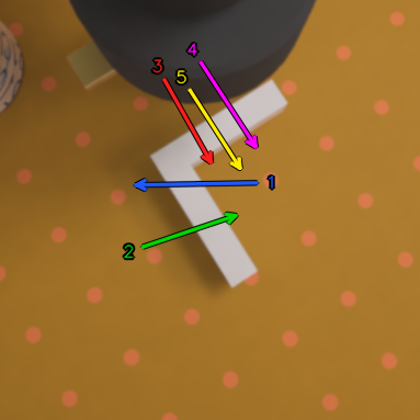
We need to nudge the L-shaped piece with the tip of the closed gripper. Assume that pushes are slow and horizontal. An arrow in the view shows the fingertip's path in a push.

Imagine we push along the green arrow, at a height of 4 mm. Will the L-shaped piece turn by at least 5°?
Yes
